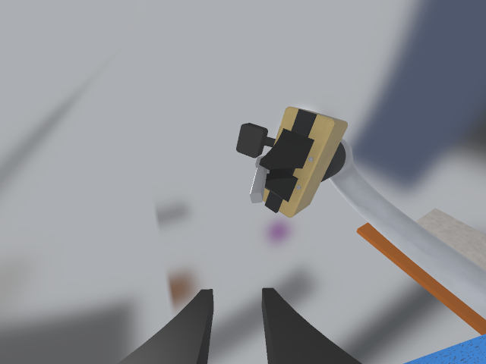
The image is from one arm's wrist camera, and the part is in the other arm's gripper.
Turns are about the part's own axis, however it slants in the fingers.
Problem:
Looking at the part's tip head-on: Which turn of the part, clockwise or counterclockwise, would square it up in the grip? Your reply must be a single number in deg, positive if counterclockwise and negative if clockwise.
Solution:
-27

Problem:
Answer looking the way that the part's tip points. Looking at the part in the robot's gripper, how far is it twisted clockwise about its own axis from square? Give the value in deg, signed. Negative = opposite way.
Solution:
27

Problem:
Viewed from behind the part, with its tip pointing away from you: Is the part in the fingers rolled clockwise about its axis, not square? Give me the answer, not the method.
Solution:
yes
